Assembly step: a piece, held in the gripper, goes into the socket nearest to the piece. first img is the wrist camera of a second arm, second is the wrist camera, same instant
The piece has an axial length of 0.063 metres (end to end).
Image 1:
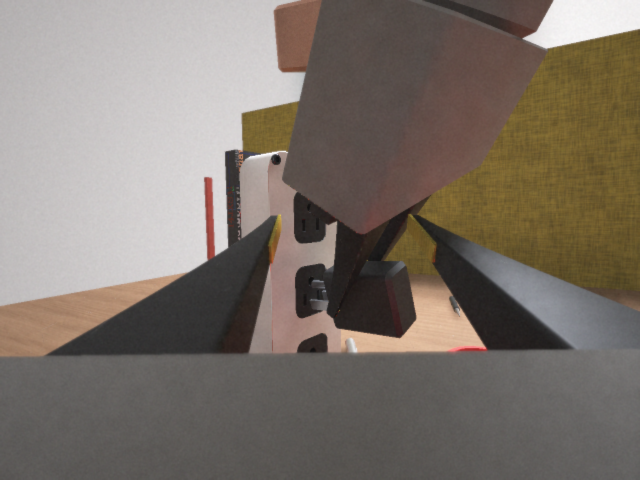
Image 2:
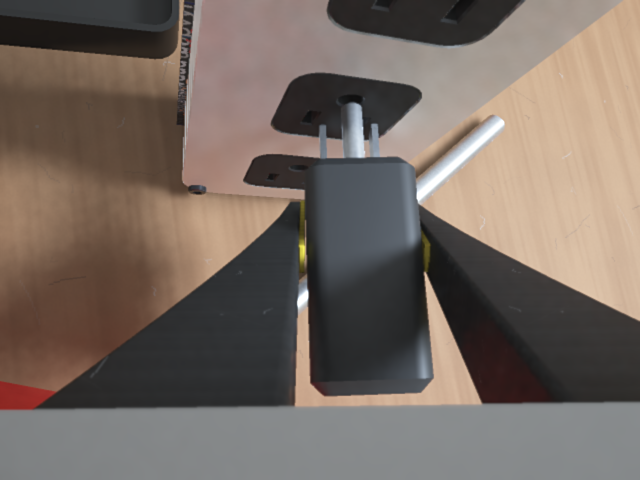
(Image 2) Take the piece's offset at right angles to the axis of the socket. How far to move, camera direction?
2.5 mm toward the camera.

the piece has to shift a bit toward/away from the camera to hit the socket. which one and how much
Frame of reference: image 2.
toward, 2.5 mm

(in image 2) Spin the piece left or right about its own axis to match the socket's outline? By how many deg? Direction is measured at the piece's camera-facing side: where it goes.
right, 15 degrees

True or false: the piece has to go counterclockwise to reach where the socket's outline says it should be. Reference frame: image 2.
False.

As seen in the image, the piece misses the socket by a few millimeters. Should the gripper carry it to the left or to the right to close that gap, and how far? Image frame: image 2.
To the left, 1.6 mm

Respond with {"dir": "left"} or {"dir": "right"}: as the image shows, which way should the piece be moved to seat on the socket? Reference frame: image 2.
{"dir": "left"}

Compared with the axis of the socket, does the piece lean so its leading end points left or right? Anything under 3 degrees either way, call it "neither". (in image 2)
neither

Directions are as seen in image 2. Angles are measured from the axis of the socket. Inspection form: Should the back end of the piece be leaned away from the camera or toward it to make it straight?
The back end should be leaned 4° away from the camera.

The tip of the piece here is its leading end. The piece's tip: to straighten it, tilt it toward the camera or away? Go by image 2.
Toward, by 4°.
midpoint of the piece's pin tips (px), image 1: (315, 292)
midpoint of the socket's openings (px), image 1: (312, 290)
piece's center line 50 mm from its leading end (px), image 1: (382, 297)
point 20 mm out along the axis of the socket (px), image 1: (336, 294)
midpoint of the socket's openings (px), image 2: (342, 112)
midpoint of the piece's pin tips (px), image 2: (349, 119)
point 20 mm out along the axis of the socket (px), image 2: (343, 193)
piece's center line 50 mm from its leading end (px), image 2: (360, 328)
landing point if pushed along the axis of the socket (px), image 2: (349, 116)
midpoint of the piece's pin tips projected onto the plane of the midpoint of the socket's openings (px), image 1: (314, 292)

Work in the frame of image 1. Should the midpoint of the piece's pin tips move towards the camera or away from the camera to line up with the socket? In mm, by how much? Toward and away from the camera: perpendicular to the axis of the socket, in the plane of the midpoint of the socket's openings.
towards, 2.8 mm

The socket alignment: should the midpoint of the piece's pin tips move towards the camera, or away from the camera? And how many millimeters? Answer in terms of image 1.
towards, 2.8 mm
